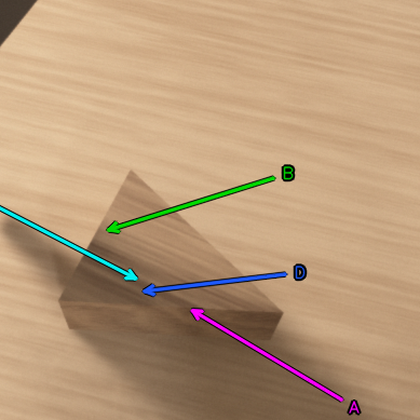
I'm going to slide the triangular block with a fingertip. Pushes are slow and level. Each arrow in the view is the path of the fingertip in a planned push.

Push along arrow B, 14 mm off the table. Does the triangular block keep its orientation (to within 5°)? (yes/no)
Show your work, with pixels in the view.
The push goes from (273, 178) to (108, 229).
In the view, it goes mostly left.
The center of mass is at (156, 275).
The push's line passes above the center of mass.
Pushing left, above the center of mass, turns it counterclockwise.
Answer: no
